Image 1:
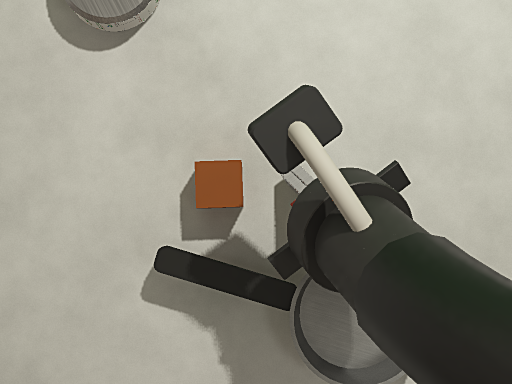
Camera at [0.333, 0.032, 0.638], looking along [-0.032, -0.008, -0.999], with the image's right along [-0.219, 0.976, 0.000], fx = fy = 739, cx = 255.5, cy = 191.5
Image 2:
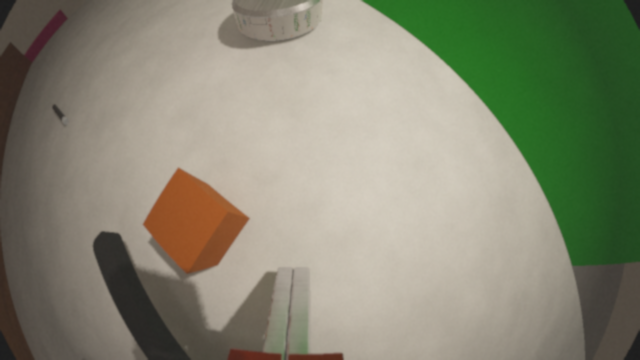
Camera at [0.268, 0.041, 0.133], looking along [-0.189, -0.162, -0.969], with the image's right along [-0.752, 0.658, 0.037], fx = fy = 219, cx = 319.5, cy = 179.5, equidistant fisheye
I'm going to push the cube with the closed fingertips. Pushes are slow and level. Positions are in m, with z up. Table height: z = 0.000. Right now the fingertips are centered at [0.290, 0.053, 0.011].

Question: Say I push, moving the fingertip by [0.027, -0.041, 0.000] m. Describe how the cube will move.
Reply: It slides, and turns clockwise by about 20° (seen from above).
